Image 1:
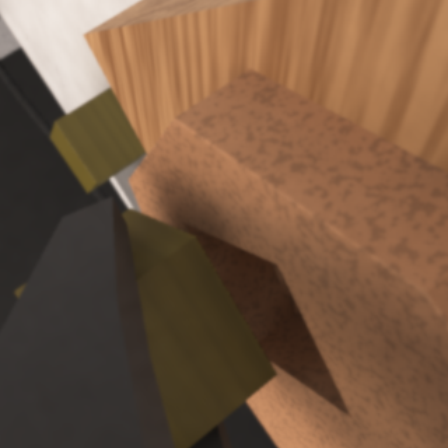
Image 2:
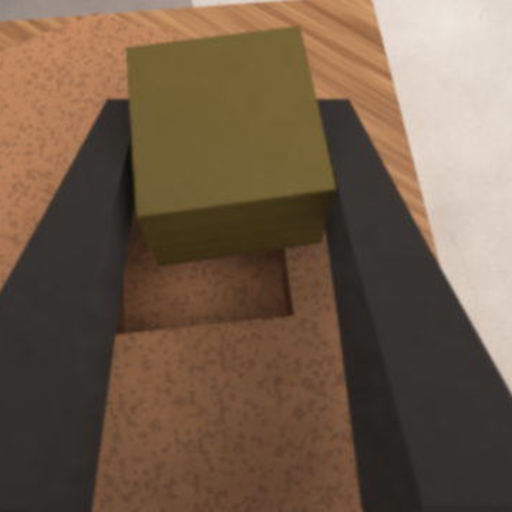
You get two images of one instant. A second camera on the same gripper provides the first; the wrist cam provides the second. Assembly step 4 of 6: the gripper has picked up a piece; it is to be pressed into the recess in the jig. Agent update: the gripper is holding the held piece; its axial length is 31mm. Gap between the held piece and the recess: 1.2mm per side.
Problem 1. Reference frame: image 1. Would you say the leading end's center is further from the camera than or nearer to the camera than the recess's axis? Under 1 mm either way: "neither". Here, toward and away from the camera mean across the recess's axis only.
Further
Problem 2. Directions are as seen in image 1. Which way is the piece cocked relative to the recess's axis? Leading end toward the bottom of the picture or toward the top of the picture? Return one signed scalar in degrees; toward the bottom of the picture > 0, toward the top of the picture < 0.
-1
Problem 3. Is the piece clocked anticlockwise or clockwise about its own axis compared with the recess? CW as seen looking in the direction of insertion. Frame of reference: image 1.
Anticlockwise
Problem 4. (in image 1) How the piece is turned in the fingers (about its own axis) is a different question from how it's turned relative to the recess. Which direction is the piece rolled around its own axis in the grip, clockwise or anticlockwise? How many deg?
8 degrees anticlockwise
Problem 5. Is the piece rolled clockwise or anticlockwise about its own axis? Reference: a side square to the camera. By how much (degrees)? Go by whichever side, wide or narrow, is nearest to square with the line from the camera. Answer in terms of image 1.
27 degrees clockwise
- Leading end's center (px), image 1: [199, 285]
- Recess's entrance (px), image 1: [261, 313]
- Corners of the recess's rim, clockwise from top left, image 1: [183, 222], [277, 264], [352, 418], [251, 347]
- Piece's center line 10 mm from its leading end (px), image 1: [160, 315]
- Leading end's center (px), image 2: [229, 178]
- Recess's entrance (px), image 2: [199, 237]
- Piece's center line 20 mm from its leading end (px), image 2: [226, 138]
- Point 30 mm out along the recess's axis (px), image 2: [192, 185]
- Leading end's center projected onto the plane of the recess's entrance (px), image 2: [229, 187]
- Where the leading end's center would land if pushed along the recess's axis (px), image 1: [220, 269]
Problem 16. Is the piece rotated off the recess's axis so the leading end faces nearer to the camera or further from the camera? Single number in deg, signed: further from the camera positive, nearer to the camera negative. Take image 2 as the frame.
0
